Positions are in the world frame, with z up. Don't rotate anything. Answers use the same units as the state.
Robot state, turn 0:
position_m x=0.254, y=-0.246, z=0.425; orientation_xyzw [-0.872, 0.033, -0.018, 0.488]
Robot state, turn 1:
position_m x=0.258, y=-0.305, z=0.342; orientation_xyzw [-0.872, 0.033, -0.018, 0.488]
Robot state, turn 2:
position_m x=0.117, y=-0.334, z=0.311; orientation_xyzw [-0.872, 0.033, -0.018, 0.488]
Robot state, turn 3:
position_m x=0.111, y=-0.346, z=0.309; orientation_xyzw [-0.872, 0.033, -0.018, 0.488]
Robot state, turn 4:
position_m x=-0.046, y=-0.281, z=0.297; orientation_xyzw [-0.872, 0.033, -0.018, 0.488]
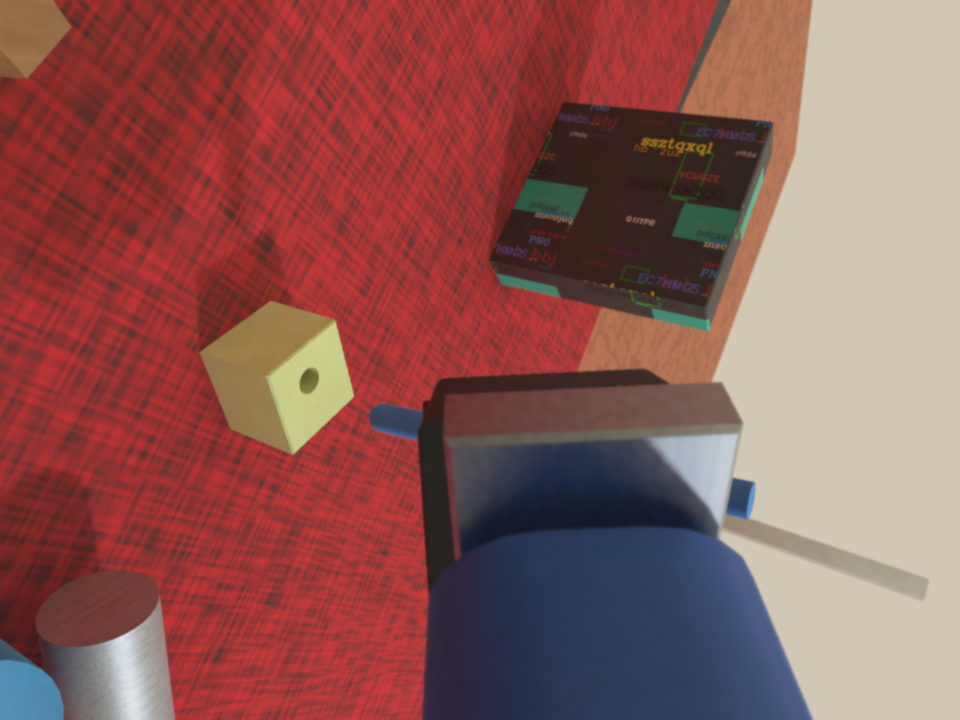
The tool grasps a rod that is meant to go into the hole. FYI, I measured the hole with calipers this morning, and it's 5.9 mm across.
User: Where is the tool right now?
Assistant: x=-0.046, y=-0.281, z=0.297
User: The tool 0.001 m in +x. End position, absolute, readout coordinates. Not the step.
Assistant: x=-0.045, y=-0.281, z=0.297
